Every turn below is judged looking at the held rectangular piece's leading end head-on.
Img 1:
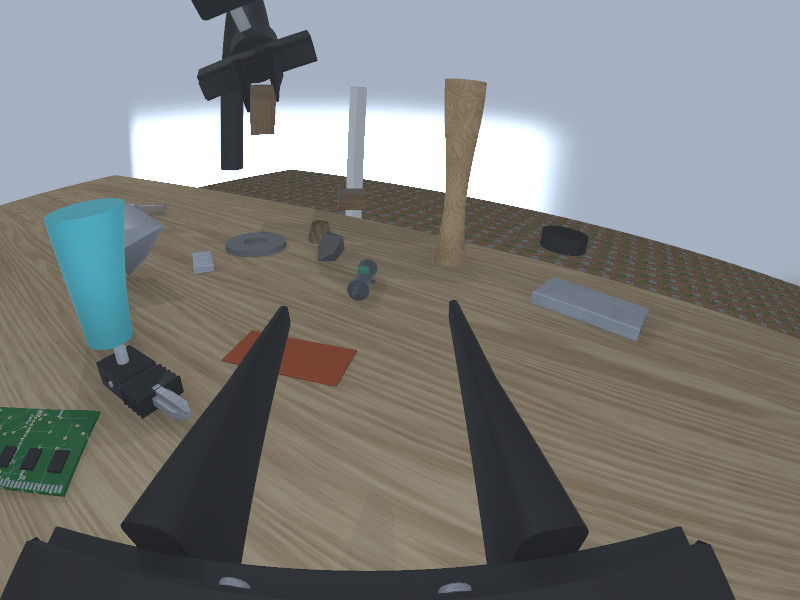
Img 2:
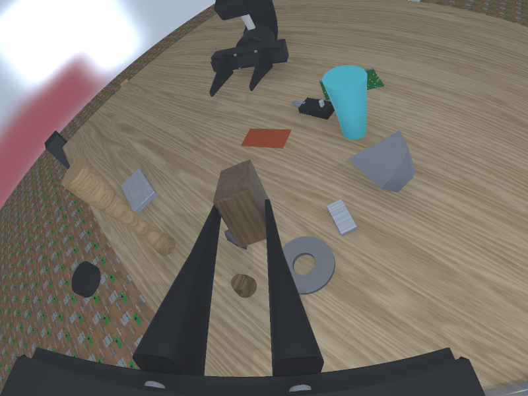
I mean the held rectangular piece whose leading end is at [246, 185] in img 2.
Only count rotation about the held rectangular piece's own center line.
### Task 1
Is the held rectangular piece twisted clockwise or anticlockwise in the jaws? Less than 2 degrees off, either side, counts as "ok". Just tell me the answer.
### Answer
Clockwise
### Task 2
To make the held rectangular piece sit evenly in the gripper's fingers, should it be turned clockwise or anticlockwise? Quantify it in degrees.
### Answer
Anticlockwise, 21 degrees
